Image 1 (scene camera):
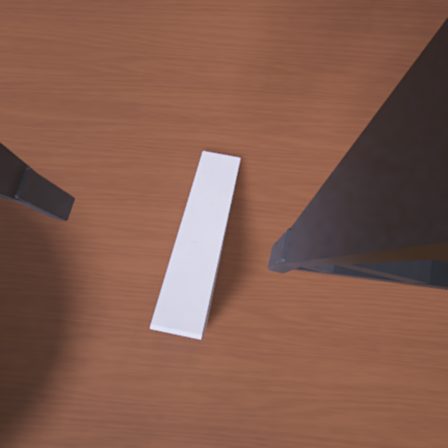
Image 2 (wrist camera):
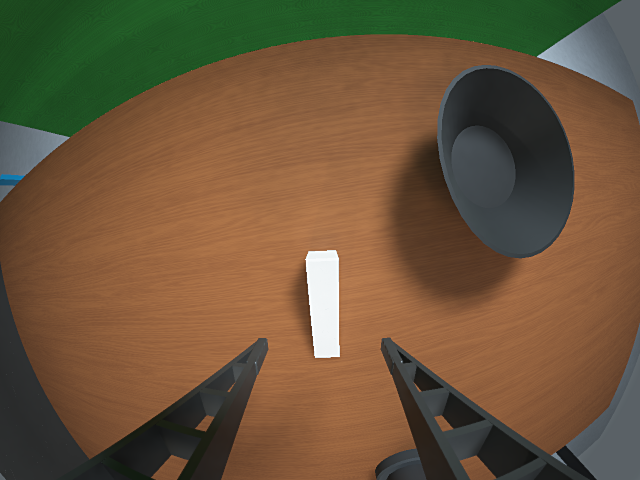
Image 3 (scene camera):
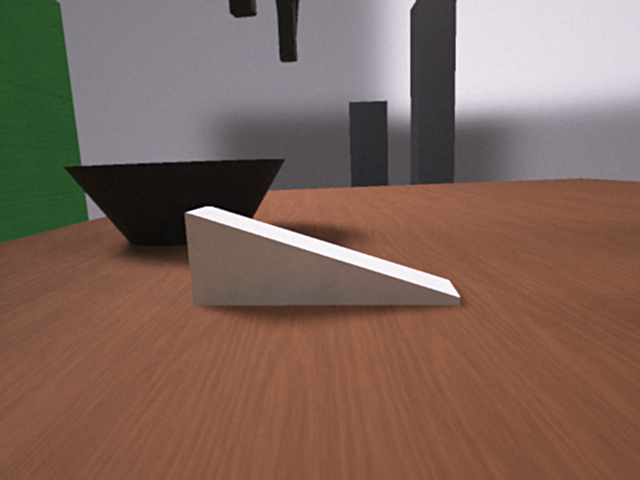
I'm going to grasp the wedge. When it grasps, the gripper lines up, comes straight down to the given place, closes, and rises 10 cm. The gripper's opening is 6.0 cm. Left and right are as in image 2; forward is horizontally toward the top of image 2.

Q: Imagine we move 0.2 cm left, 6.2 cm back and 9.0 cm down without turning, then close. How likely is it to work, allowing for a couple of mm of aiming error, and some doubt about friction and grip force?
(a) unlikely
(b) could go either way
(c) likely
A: a
